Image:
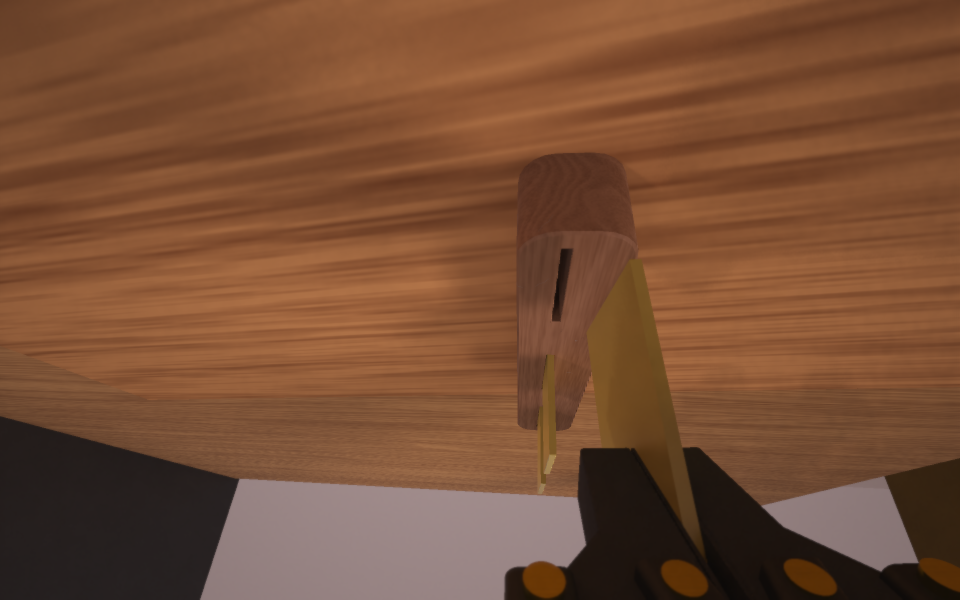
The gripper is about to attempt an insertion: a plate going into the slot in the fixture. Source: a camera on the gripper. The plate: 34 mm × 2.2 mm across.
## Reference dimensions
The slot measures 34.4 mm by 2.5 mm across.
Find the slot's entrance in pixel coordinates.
[560, 290]

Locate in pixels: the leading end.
[609, 300]

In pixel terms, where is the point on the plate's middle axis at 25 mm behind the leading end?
[628, 418]

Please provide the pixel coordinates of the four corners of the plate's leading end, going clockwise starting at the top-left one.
[629, 258], [641, 258], [594, 331], [586, 331]

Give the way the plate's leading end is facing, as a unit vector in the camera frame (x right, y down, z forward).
[-0.01, -0.89, 0.45]

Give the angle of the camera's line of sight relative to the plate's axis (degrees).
65 degrees

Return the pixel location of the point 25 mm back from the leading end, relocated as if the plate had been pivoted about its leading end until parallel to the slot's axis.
[621, 416]

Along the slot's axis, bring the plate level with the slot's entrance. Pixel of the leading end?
[605, 261]

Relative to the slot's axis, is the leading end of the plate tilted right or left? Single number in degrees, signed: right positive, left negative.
-3

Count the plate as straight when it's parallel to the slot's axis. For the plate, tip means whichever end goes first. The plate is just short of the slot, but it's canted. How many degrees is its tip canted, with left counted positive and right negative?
+3°

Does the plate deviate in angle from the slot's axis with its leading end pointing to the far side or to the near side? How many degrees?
near side, 5 degrees

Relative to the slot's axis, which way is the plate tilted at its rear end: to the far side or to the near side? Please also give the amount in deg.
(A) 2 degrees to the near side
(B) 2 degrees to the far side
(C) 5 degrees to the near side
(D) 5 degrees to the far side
D

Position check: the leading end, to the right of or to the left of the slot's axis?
right

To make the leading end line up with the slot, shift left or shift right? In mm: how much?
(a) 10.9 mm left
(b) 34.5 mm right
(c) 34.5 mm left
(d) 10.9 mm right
a

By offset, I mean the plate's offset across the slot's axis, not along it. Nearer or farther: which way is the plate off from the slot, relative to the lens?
Nearer

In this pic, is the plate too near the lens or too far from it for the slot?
Too near

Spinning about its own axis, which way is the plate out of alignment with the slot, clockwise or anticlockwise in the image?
It's out clockwise.

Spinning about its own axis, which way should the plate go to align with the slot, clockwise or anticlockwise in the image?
It should go anticlockwise.
